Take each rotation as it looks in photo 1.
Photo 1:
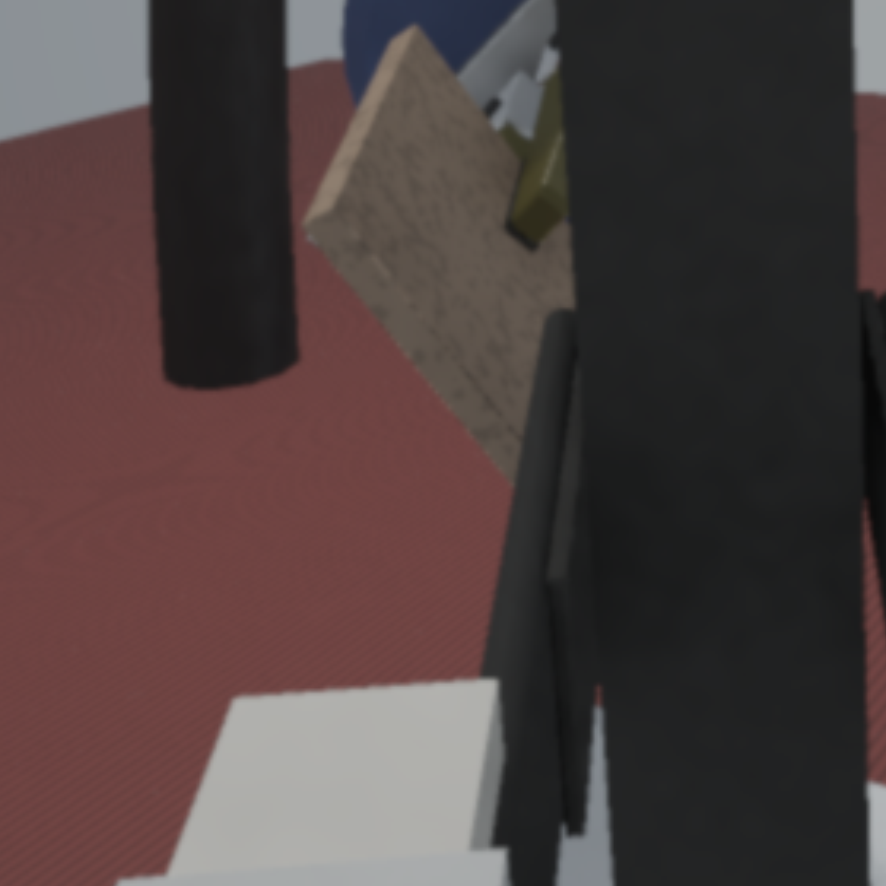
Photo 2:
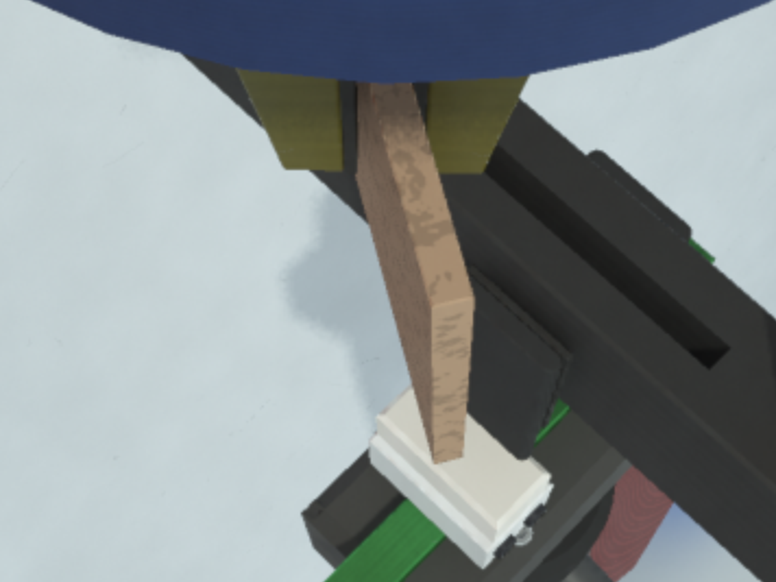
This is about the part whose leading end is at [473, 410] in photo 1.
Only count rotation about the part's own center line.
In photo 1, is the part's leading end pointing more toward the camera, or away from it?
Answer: toward
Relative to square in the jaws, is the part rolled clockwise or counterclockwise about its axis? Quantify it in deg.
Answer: 14° clockwise
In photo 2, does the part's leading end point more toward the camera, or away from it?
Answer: away
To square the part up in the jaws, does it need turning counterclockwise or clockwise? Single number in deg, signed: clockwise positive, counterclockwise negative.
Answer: -14
